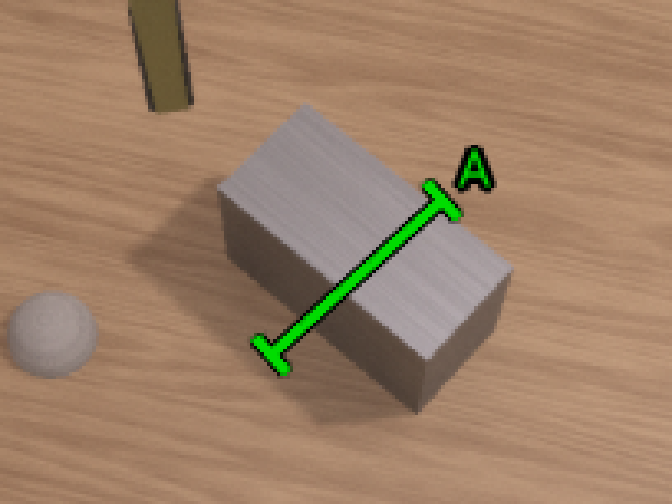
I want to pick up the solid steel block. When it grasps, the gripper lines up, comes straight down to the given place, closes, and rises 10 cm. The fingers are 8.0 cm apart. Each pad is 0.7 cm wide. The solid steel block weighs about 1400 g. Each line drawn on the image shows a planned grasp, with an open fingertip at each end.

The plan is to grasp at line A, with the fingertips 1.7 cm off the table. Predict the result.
It's held firmly, and lifts cleanly.
